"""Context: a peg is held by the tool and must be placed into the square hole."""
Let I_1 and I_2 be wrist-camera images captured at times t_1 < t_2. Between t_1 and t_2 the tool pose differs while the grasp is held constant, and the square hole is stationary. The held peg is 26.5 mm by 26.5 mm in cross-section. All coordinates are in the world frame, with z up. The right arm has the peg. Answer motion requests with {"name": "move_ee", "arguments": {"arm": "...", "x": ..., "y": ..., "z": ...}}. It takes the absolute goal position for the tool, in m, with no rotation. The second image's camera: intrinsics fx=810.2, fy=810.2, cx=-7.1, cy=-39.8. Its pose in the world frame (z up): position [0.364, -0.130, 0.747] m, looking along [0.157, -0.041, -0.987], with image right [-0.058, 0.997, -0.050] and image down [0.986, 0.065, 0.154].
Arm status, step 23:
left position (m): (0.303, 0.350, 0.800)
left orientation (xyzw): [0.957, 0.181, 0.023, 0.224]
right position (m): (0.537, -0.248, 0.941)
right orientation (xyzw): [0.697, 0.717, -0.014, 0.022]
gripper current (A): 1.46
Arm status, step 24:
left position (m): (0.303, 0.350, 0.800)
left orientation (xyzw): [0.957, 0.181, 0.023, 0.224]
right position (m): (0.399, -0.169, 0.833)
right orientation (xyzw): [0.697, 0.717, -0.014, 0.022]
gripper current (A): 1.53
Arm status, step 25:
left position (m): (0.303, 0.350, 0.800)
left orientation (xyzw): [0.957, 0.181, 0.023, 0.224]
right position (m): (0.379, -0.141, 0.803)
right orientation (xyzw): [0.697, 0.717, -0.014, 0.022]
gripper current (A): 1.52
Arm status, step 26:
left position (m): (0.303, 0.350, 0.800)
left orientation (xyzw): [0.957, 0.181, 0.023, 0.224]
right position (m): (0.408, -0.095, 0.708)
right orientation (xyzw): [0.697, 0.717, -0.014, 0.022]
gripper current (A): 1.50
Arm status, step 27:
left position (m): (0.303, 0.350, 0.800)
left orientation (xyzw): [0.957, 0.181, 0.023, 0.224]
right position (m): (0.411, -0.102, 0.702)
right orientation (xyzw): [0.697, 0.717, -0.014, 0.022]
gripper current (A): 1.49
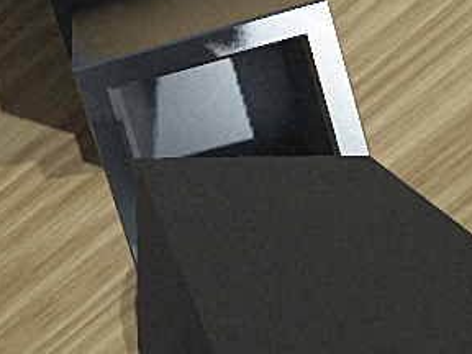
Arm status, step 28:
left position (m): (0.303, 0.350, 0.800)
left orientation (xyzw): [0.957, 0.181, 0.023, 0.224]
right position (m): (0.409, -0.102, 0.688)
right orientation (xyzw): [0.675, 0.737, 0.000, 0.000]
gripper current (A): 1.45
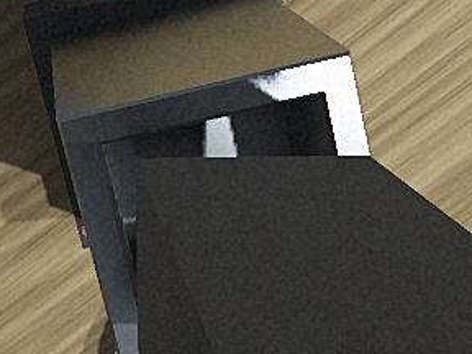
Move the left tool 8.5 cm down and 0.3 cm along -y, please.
{"name": "move_ee", "arguments": {"arm": "left", "x": 0.303, "y": 0.347, "z": 0.715}}
